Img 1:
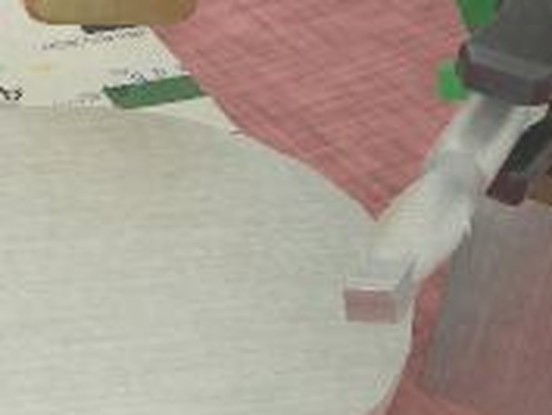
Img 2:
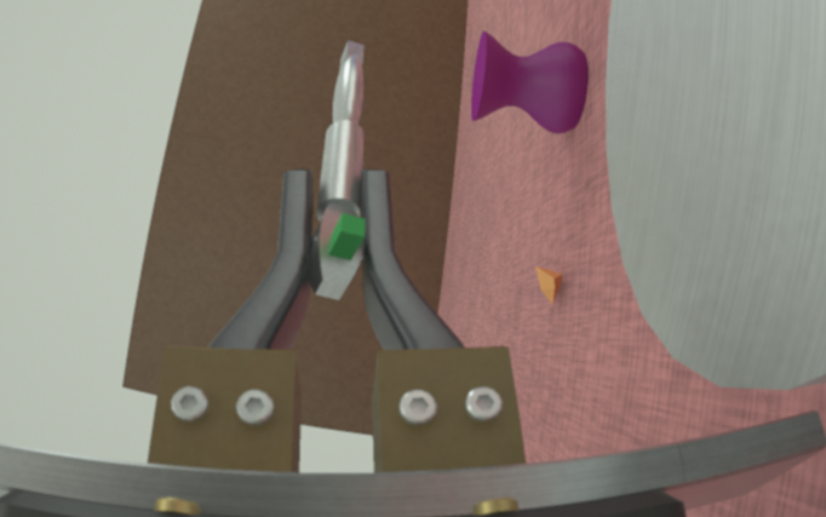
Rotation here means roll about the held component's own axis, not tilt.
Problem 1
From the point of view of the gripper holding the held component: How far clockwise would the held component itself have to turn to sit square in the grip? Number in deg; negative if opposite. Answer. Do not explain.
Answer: -18
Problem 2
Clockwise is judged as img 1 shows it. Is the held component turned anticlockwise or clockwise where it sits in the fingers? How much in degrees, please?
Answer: Anticlockwise, 18°
